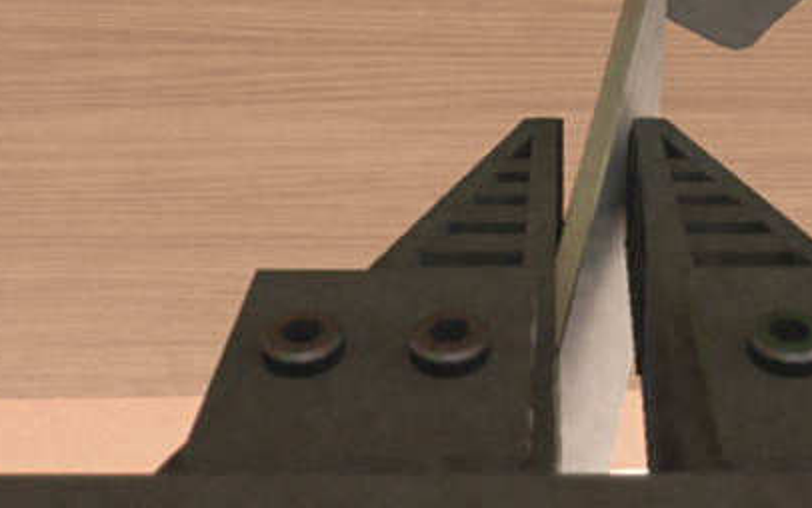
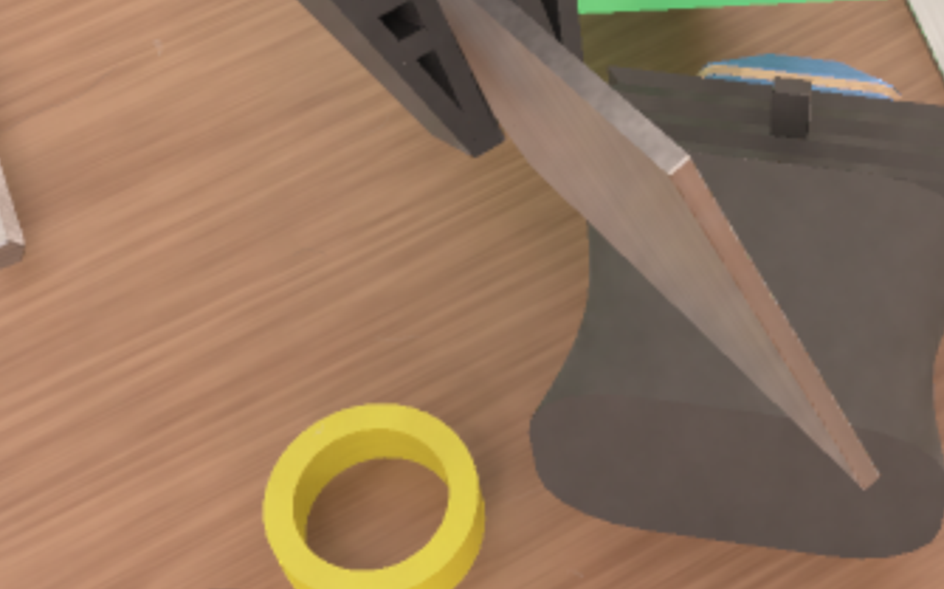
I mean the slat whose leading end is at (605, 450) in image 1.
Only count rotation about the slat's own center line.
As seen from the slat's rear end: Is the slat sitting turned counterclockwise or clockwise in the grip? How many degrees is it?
clockwise, 13°
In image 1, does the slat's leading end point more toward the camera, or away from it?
away
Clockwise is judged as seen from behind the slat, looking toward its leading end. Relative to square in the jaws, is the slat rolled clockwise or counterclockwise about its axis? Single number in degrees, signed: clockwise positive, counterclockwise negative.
13
